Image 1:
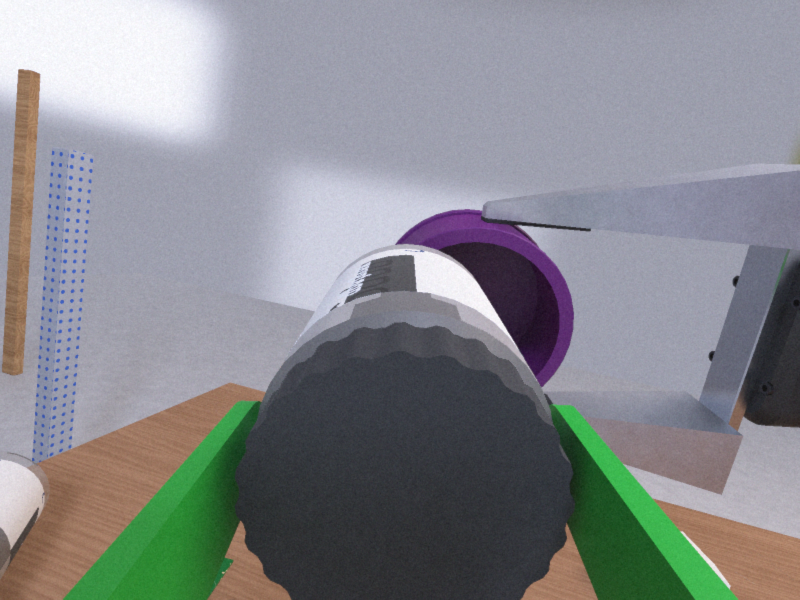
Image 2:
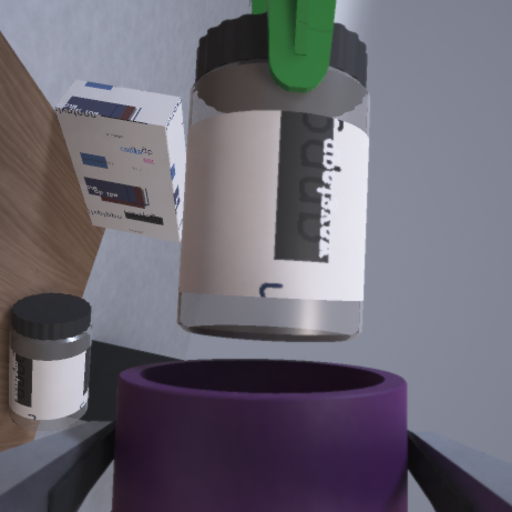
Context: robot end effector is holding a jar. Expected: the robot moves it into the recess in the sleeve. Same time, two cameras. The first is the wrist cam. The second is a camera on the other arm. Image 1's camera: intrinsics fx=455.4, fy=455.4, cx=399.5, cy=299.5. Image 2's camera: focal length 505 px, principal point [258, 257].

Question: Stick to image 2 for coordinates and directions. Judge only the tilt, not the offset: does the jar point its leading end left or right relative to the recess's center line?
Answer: Left
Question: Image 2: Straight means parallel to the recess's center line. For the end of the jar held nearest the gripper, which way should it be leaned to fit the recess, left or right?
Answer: left
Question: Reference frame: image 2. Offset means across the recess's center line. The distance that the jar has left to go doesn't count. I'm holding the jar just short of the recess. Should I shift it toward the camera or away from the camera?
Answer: I should shift it toward the camera.
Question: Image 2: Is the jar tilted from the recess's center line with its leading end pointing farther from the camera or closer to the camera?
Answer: Farther
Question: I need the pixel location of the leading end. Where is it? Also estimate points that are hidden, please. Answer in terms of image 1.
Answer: [405, 325]
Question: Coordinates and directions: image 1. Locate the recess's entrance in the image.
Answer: [471, 327]
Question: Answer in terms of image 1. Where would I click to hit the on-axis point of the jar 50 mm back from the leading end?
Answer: [404, 400]
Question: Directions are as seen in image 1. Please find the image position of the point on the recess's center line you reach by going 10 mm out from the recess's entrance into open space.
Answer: [474, 338]
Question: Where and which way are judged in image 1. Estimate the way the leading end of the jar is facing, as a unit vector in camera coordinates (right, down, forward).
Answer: [0.01, -0.28, 0.96]
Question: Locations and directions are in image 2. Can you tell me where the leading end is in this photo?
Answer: [268, 332]
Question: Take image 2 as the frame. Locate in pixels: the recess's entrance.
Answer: [262, 372]
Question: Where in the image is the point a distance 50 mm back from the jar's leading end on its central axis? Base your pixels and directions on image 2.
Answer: [276, 165]
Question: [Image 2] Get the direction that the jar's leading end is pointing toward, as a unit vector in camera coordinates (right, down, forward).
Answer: [-0.05, 1.00, -0.06]
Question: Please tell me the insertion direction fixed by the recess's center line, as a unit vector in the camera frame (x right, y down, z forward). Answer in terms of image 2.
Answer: [-0.02, 1.00, -0.10]
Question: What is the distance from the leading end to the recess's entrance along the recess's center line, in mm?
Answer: 8.9 mm
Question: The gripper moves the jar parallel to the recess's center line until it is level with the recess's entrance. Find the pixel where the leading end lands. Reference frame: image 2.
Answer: [268, 362]
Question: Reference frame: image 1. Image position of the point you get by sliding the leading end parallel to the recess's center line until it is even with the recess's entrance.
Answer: [406, 316]
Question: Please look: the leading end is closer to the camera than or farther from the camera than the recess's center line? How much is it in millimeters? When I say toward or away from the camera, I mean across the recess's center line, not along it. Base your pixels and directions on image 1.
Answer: Closer, 6.0 mm
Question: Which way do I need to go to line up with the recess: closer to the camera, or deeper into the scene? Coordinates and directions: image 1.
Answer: Deeper into the scene.
